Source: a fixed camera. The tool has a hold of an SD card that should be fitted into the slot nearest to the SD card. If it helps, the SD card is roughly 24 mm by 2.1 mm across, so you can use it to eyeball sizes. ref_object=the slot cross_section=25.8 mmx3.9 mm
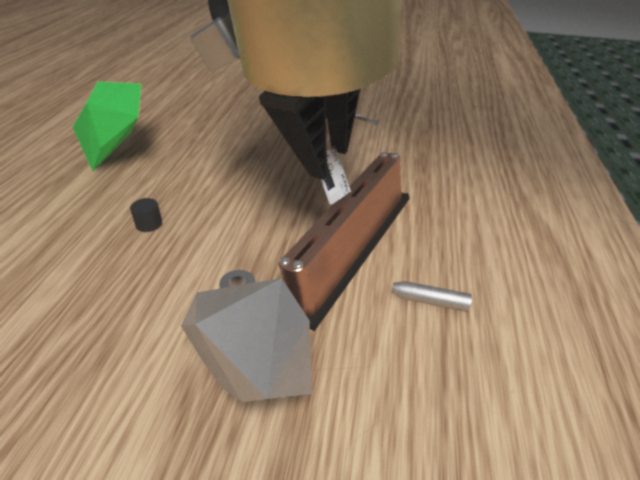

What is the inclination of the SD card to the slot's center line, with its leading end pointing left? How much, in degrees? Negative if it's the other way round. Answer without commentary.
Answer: -11.2
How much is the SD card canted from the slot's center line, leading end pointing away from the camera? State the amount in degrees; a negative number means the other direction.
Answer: -18.4
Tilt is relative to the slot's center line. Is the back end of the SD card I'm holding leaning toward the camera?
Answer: No.
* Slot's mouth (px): (335, 215)
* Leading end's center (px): (340, 197)
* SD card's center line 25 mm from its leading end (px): (328, 161)
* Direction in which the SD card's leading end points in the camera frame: [0.34, 0.90, 0.26]
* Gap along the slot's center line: 14.1 mm
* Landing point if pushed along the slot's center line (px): (343, 216)
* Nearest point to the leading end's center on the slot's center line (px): (333, 197)
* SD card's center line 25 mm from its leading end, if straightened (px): (335, 163)
